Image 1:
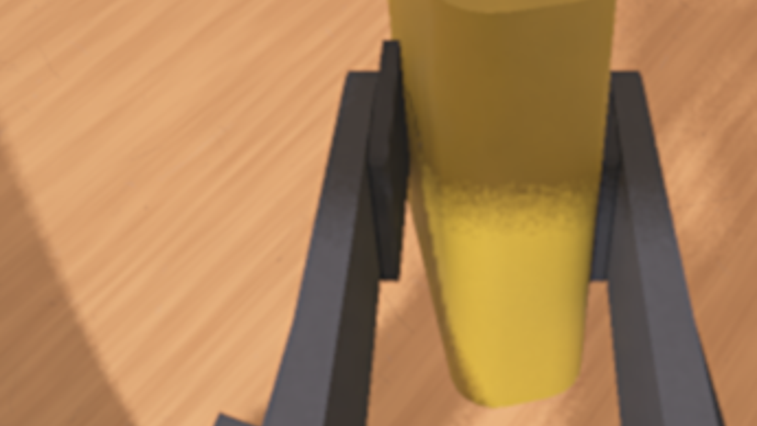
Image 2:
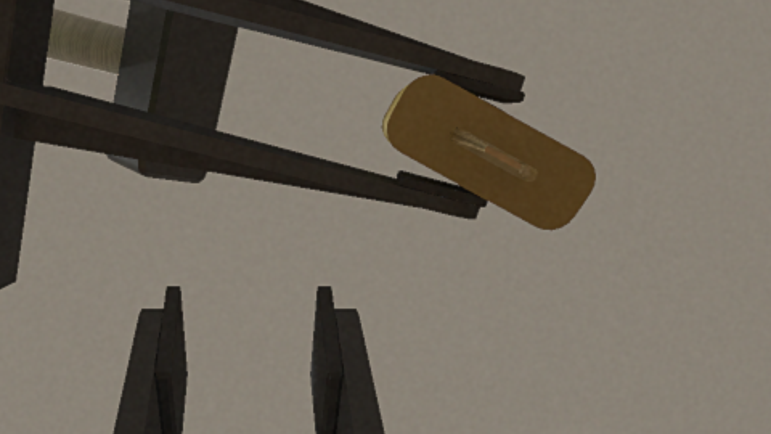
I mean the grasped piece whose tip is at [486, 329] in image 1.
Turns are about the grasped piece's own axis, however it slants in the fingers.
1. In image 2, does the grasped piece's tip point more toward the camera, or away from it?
toward
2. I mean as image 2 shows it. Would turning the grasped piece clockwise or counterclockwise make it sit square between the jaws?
counterclockwise
